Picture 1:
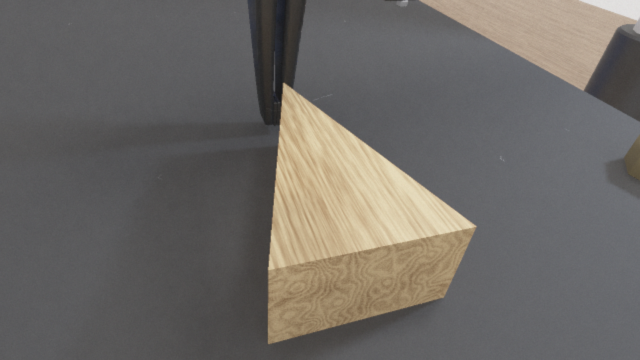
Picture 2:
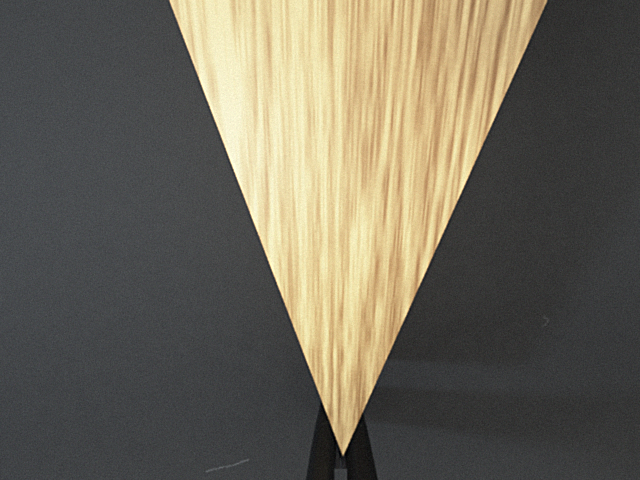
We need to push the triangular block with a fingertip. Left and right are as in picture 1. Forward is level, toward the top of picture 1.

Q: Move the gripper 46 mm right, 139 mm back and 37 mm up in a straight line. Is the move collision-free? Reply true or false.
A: false
